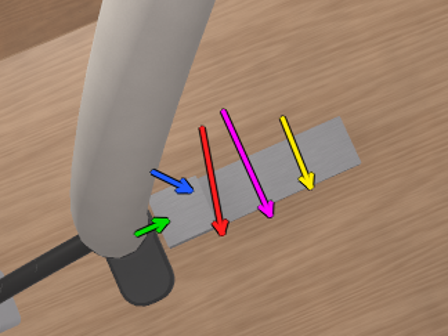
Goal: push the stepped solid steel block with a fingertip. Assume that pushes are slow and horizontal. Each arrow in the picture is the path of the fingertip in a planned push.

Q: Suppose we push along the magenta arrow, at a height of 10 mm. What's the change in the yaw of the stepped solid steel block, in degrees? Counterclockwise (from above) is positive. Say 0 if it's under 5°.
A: -43
